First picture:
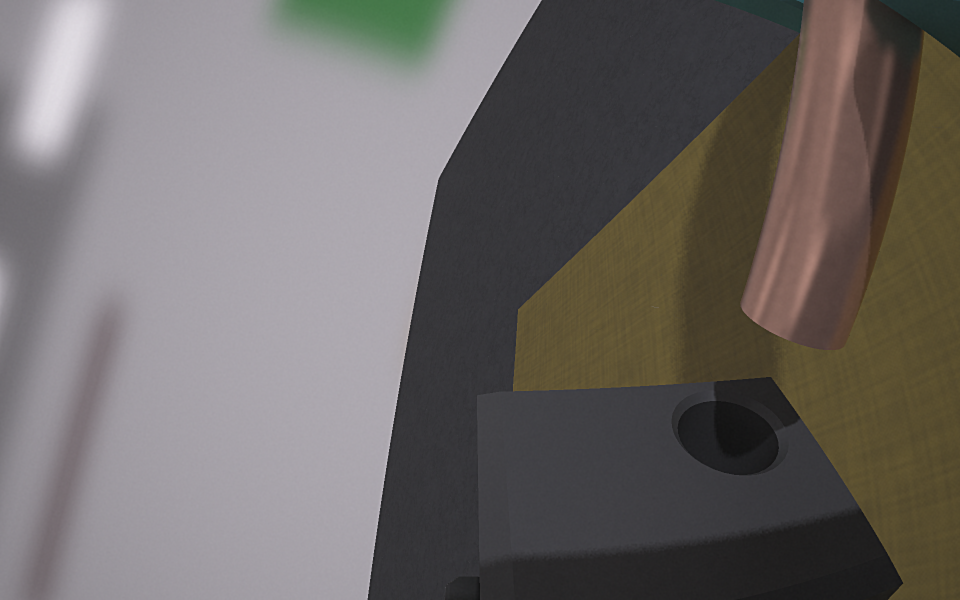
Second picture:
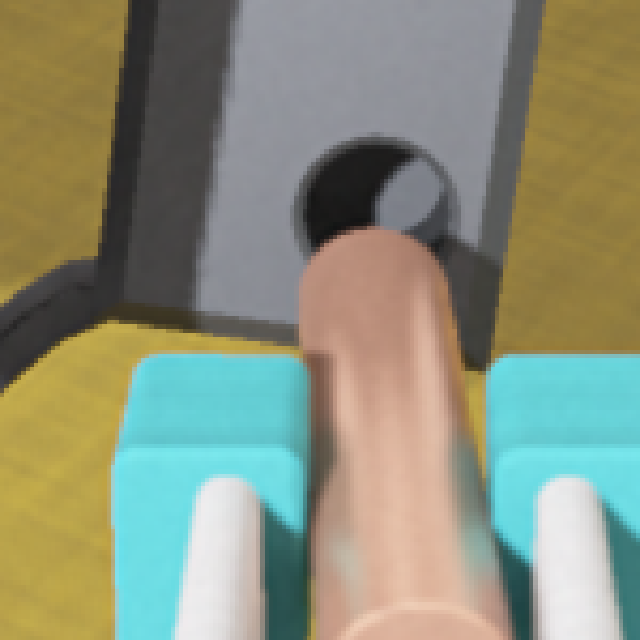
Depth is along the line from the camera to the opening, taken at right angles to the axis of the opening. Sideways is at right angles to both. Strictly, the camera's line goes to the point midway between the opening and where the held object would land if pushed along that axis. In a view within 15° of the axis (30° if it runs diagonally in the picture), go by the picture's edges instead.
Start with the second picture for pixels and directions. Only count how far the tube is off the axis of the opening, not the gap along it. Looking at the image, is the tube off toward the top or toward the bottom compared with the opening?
It's off toward the bottom of the image.
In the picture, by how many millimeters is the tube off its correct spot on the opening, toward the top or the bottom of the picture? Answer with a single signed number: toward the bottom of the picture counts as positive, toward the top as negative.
+3.1 mm
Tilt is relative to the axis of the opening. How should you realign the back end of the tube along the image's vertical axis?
Tilt it up
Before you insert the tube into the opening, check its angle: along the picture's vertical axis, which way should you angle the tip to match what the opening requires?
Down
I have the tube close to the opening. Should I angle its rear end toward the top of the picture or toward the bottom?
Top
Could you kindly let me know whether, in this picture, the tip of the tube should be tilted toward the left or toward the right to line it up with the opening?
The tip should be tilted toward the right.
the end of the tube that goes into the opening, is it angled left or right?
left
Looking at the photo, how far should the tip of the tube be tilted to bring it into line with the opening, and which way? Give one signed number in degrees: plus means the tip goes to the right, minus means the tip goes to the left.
3°
